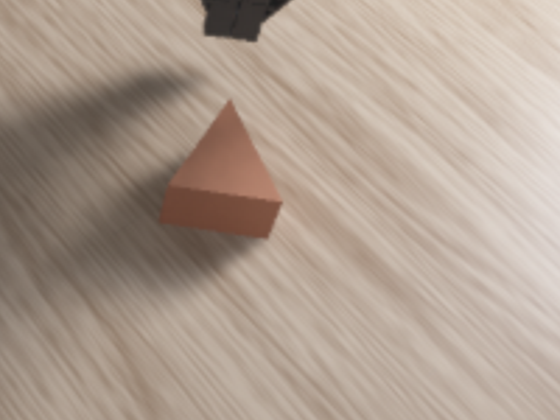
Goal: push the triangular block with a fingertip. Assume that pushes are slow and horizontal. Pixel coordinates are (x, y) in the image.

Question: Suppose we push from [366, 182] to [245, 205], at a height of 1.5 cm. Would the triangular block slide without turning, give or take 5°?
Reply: No
